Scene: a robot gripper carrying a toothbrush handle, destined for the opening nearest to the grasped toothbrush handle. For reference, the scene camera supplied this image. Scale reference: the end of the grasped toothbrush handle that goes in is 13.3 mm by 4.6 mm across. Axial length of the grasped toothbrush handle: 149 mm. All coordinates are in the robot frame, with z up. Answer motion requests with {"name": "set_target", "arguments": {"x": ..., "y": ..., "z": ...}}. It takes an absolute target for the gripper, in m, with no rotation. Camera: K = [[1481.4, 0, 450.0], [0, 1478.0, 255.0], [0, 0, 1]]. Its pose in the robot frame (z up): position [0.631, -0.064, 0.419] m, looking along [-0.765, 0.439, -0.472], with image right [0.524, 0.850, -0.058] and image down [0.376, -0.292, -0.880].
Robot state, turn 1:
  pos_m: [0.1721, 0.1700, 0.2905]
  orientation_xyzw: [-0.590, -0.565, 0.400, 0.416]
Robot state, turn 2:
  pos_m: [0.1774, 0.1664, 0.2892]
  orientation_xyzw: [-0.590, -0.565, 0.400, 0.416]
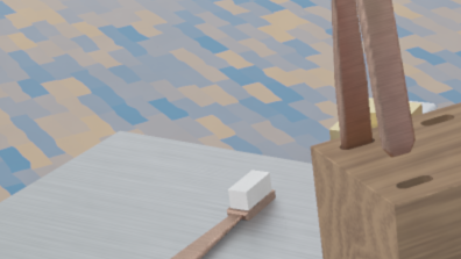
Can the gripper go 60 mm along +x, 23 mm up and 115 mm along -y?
{"name": "set_target", "arguments": {"x": 0.2374, "y": 0.0514, "z": 0.3122}}

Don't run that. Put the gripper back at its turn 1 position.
{"name": "set_target", "arguments": {"x": 0.1721, "y": 0.1700, "z": 0.2905}}
